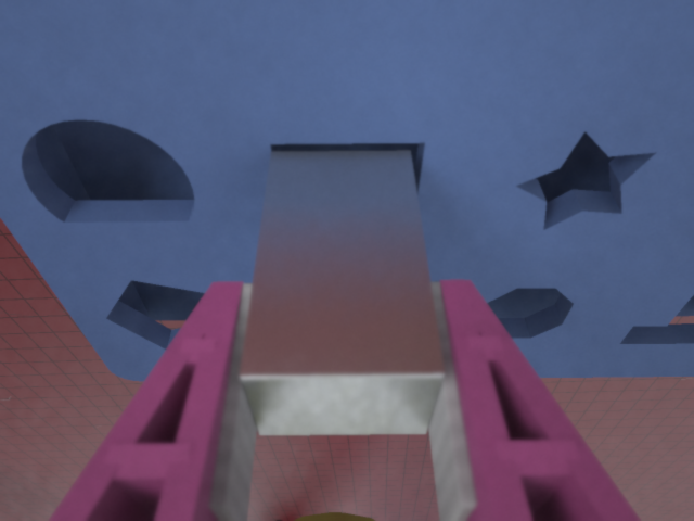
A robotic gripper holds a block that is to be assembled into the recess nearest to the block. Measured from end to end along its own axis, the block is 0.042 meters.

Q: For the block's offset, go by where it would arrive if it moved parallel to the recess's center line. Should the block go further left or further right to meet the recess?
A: right
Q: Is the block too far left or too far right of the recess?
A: left
